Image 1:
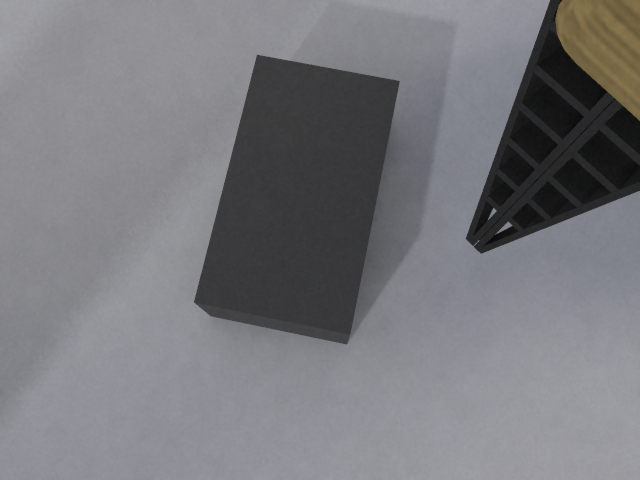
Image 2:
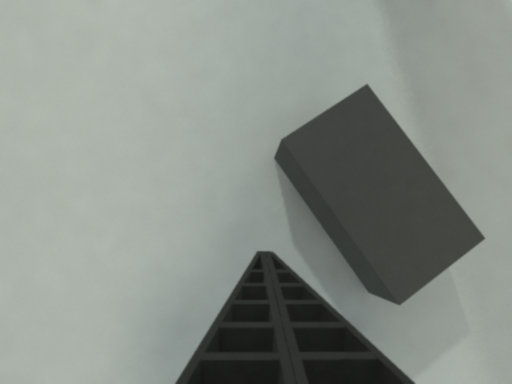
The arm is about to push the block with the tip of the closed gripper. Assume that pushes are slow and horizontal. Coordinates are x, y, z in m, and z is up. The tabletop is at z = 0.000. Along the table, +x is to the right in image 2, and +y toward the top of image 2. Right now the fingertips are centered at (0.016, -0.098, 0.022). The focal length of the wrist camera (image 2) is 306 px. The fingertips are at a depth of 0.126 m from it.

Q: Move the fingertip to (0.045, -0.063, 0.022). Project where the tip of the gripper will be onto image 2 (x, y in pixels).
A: (332, 175)

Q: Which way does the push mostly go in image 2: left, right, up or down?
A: up

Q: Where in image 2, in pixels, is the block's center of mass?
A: (367, 193)

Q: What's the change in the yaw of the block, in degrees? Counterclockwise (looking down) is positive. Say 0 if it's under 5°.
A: -17

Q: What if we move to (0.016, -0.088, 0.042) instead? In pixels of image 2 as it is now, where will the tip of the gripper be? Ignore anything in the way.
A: (268, 232)
